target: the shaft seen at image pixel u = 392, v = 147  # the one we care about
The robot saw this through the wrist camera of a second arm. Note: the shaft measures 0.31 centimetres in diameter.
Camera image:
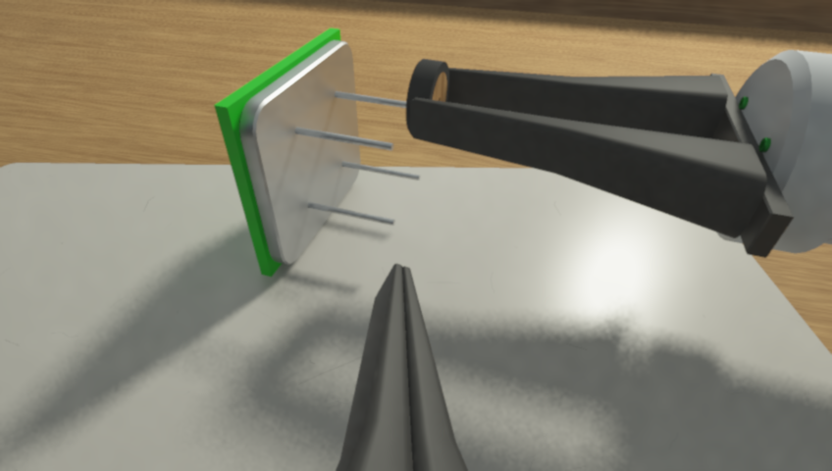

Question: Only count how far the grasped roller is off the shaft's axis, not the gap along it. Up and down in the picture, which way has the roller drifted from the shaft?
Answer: Up

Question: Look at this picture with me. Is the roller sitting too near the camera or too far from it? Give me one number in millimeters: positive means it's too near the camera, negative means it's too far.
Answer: -13.7 mm
